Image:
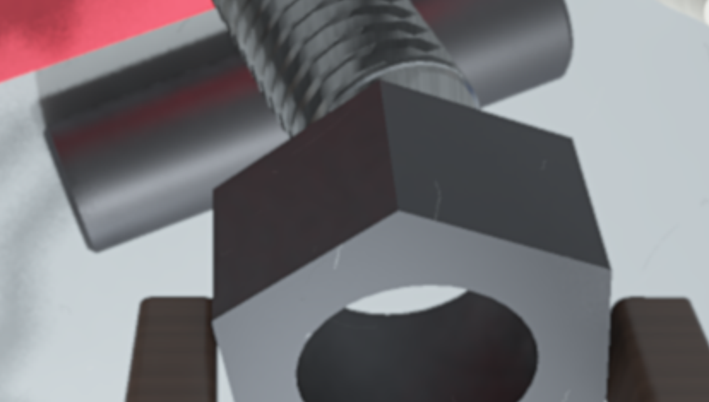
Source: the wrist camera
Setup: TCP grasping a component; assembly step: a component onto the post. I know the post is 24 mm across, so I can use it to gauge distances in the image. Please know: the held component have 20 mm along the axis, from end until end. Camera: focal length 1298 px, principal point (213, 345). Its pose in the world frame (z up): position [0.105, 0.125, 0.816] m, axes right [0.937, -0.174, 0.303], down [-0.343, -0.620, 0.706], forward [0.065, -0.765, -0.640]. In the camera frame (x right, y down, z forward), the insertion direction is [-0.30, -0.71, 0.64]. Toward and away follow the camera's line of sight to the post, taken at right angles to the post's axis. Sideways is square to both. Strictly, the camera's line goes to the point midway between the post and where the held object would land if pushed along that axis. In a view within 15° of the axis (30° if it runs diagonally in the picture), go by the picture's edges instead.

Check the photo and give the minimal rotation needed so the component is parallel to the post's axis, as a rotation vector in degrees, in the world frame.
[4, 17, 0]

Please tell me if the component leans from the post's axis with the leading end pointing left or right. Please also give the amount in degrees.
Right, 15.2 deg

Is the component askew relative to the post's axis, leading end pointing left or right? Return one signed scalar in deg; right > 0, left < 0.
+15.2

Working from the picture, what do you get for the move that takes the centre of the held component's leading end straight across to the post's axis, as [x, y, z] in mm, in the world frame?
[8.1, -5.8, 0.0]

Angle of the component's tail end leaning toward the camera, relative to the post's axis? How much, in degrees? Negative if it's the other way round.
+9.4

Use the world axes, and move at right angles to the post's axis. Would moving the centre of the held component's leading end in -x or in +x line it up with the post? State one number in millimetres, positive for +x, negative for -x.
+8.1

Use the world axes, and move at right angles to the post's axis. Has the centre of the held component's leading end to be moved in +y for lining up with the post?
No

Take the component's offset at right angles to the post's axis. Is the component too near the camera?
Yes

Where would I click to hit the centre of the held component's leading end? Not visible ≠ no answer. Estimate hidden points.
(397, 237)

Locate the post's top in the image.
(397, 144)

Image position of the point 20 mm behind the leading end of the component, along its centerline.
(415, 368)

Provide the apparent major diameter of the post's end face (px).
174 px

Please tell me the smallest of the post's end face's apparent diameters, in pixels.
118 px

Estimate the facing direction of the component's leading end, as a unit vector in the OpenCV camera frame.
[0.00, -0.73, 0.68]

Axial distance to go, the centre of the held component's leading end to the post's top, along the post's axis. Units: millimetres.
19.9 mm

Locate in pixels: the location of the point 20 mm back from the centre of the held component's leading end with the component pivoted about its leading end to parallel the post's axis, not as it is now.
(473, 363)

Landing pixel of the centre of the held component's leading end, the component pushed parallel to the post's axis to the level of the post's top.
(333, 131)
